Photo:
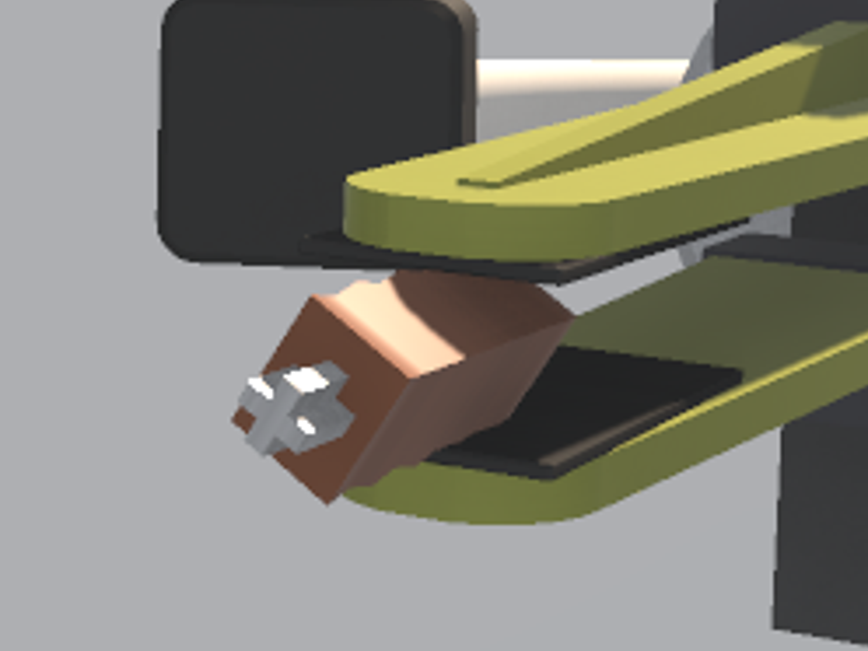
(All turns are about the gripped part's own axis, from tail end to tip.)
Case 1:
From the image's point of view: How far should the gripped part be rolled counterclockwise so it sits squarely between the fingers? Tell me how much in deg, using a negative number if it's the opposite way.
+32

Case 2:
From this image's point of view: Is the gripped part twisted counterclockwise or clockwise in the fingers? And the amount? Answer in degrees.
Clockwise, 32°
